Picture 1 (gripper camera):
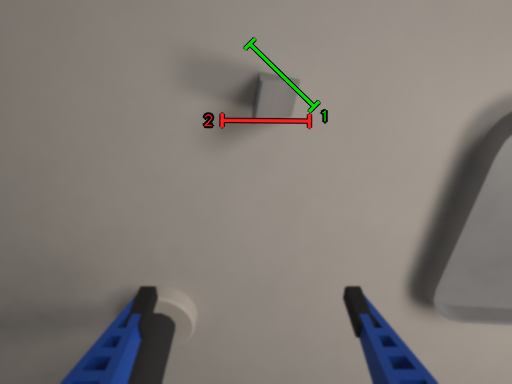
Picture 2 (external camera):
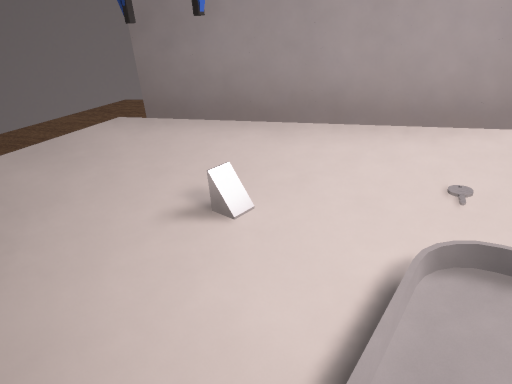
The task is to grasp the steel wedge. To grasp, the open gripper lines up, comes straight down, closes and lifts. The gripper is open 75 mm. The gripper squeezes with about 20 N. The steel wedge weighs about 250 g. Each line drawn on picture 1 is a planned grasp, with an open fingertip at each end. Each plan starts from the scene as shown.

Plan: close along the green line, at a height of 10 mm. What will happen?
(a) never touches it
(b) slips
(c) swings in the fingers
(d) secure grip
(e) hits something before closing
b

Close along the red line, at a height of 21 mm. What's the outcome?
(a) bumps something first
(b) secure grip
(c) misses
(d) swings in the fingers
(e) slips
e
